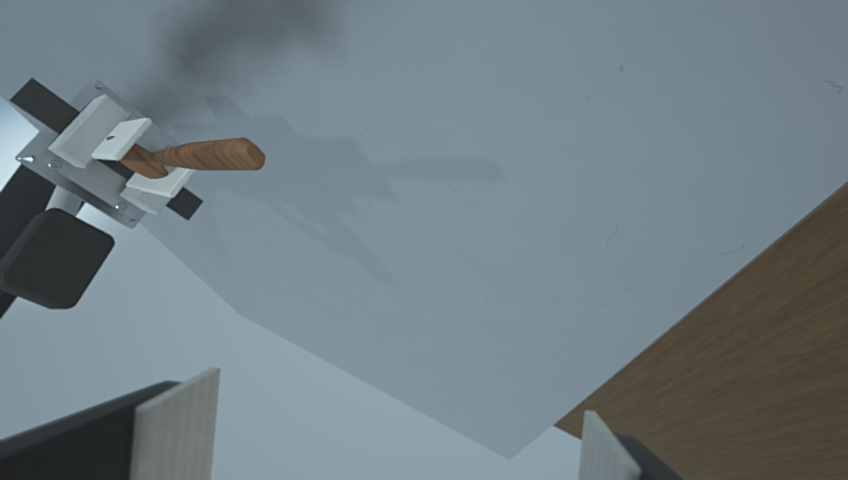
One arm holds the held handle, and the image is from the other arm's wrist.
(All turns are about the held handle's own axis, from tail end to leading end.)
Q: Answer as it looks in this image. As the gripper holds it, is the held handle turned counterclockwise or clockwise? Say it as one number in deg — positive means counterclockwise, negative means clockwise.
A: -4
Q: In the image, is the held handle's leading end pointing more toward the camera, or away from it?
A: Toward
